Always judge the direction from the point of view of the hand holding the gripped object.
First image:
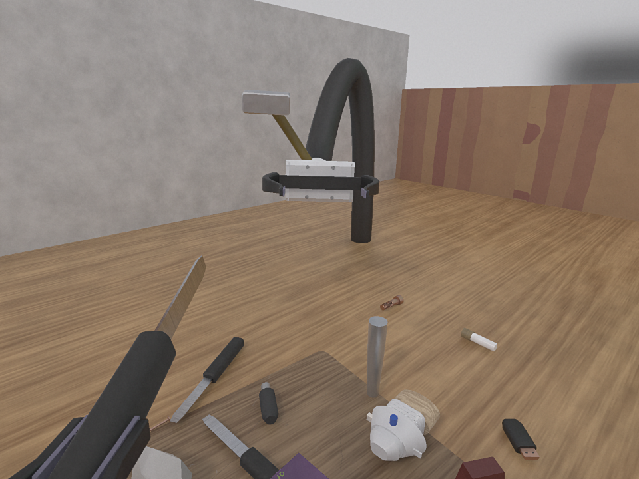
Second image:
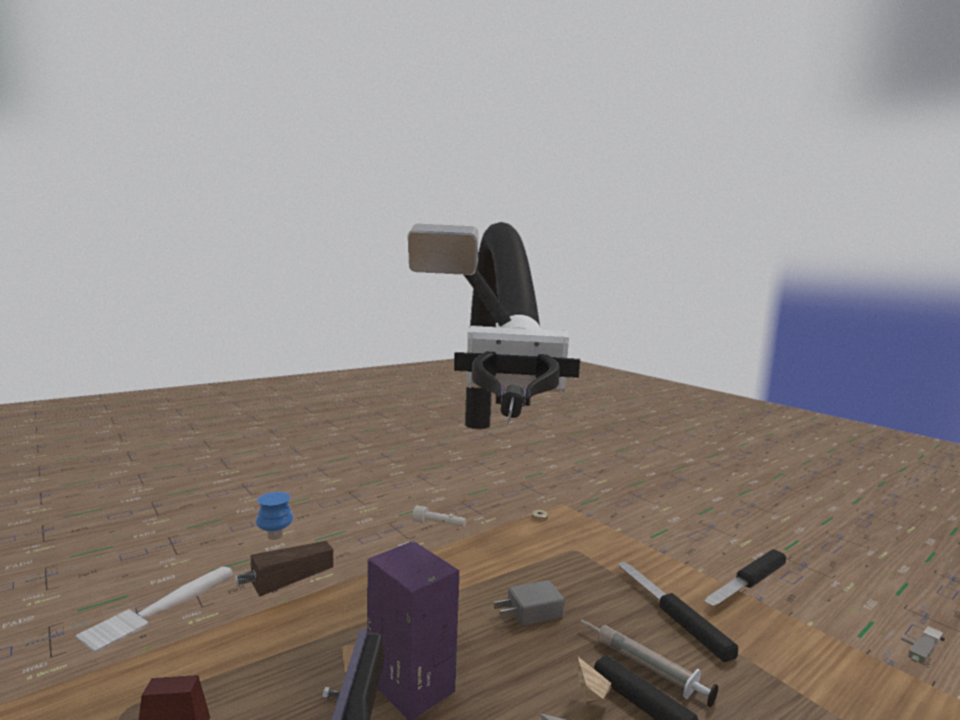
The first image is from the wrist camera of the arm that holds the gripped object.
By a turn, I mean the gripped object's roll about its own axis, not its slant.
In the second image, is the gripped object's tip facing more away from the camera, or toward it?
Toward
